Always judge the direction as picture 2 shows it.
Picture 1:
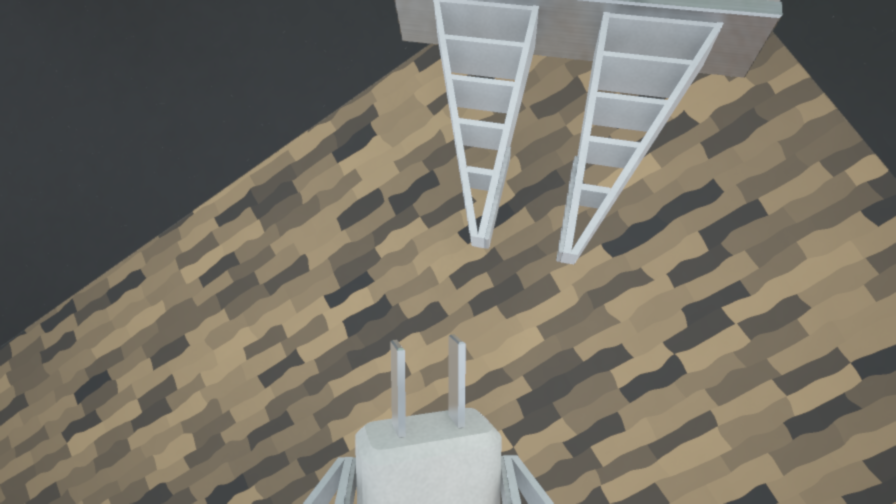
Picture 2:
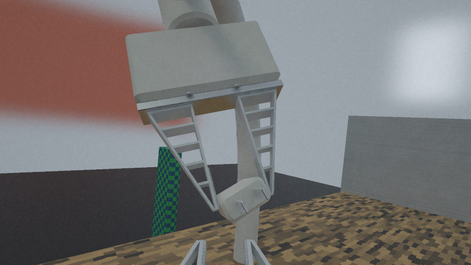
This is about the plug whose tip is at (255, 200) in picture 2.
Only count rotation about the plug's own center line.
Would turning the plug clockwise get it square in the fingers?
Yes

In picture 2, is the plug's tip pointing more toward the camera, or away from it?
Toward
